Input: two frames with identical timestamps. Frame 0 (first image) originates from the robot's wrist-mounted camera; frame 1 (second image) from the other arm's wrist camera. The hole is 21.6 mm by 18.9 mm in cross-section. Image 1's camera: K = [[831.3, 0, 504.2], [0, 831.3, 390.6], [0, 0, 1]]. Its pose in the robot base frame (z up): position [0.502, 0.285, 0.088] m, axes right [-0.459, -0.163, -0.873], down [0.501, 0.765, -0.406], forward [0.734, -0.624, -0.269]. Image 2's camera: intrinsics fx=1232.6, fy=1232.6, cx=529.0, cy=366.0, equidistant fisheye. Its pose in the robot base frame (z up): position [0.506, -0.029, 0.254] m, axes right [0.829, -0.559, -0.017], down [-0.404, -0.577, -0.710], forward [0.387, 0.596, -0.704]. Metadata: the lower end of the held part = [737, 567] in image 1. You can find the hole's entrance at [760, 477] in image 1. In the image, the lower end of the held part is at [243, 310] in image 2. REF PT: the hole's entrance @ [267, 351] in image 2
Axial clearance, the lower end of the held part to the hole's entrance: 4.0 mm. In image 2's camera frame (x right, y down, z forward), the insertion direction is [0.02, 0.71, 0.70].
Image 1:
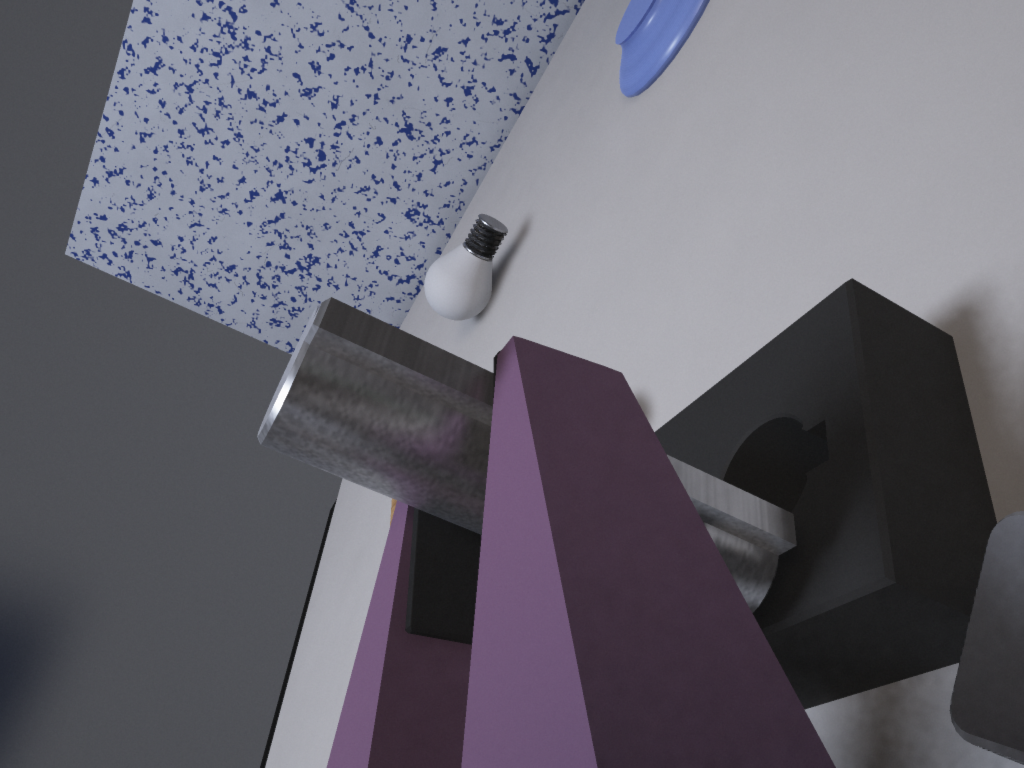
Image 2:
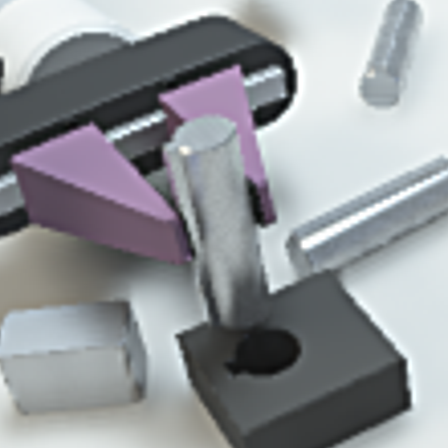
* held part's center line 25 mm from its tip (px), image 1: [570, 494]
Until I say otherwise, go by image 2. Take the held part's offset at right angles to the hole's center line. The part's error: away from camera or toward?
Away from the camera.
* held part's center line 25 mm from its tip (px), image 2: [227, 242]
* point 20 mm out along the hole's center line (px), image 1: [642, 421]
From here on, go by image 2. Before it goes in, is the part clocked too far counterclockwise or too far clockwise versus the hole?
counterclockwise
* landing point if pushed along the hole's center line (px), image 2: [246, 320]
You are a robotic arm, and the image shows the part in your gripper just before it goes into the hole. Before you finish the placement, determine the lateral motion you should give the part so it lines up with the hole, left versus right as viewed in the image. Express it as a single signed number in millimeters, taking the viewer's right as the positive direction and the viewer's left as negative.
+4 mm
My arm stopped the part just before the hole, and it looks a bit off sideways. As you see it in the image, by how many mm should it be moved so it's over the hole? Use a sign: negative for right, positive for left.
-4 mm
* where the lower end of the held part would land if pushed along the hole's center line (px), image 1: [762, 577]
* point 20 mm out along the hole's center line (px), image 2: [255, 298]
